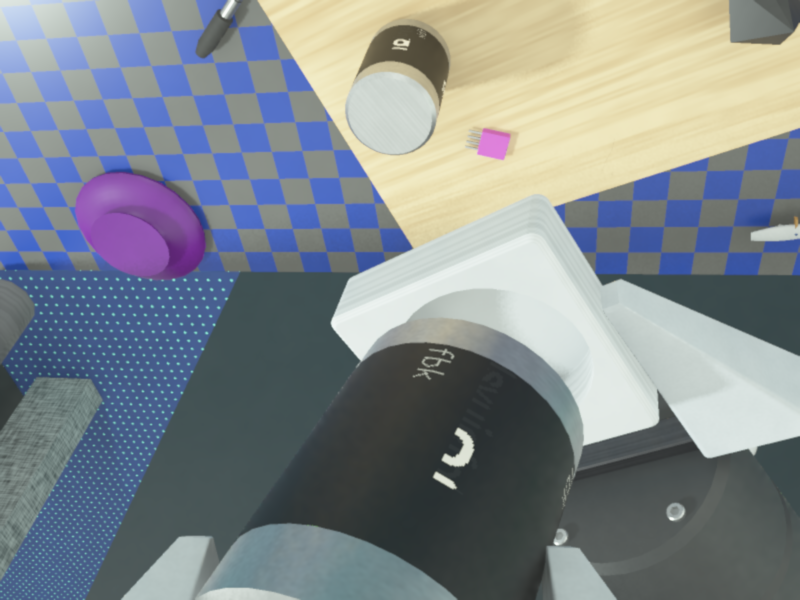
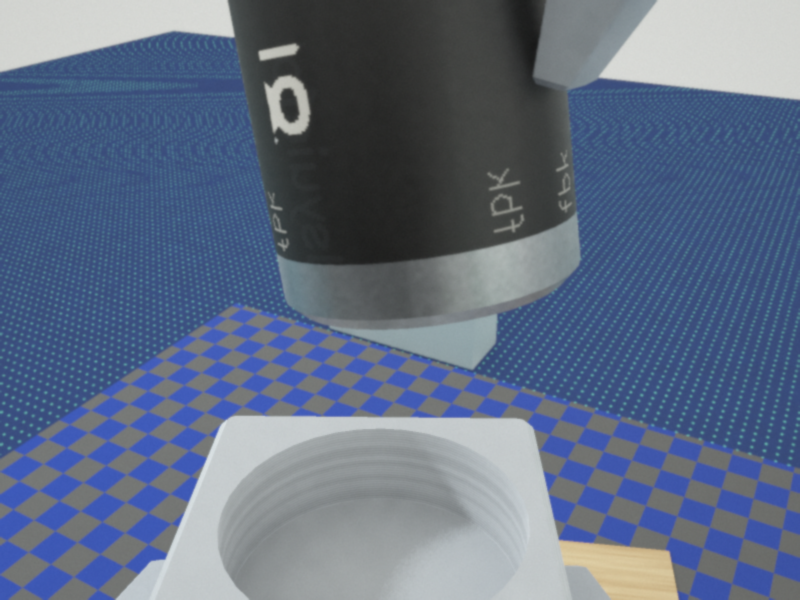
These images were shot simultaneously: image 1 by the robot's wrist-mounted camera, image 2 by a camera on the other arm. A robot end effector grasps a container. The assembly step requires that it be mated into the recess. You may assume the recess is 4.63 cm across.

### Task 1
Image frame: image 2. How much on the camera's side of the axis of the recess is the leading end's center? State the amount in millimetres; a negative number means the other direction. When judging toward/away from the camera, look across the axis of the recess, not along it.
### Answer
-15.8
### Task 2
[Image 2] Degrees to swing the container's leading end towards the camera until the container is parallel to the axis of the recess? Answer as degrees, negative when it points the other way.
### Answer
-8
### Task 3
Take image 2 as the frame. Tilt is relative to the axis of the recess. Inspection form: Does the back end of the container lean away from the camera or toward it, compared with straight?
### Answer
The back end leans 8° away from the camera.
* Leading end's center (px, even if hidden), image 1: (470, 407)
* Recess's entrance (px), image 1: (492, 367)
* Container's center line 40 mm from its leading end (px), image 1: (385, 576)
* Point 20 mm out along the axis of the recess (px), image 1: (481, 430)
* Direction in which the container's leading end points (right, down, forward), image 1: [0.38, -0.56, 0.73]
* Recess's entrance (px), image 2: (374, 514)
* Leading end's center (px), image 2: (432, 284)
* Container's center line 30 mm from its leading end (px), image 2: (404, 81)
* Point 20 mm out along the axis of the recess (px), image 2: (371, 401)
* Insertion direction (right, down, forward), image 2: [0.00, 0.90, 0.43]
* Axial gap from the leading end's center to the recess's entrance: 30.8 mm
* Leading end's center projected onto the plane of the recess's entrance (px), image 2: (430, 452)
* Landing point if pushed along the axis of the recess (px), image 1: (488, 306)
